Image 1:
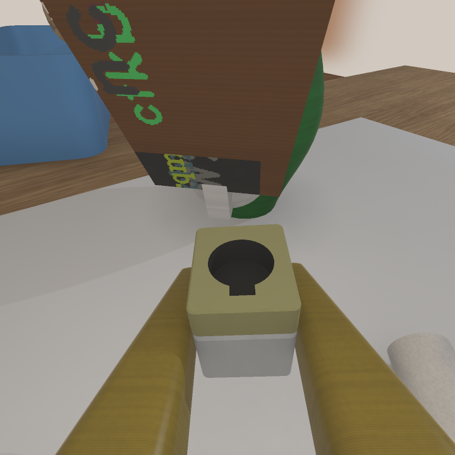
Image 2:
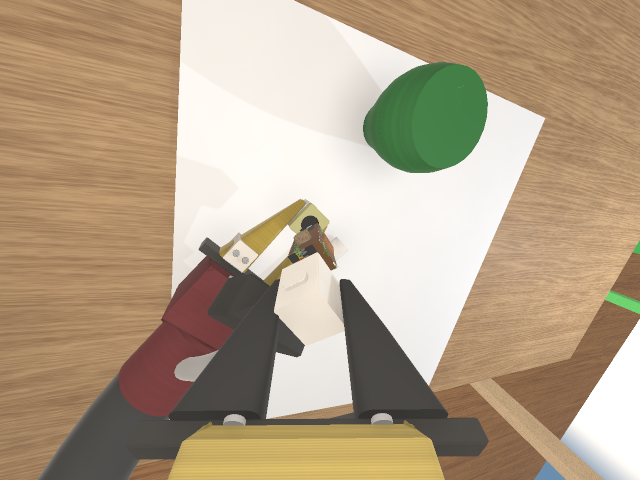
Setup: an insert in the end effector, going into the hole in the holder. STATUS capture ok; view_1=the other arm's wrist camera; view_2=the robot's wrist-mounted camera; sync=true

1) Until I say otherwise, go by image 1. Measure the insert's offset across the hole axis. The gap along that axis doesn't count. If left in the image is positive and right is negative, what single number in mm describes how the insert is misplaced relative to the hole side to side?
+1.1 mm

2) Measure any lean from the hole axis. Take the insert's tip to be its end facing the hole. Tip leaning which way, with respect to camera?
Away from the camera.

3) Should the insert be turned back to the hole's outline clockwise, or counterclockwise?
counterclockwise

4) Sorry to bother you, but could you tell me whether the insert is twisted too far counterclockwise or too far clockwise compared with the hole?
Clockwise

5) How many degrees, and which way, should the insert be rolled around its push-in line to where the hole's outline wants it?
12° counterclockwise.

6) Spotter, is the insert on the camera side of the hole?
Yes

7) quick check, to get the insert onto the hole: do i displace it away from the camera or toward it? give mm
away from the camera, 2.1 mm

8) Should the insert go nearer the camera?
No
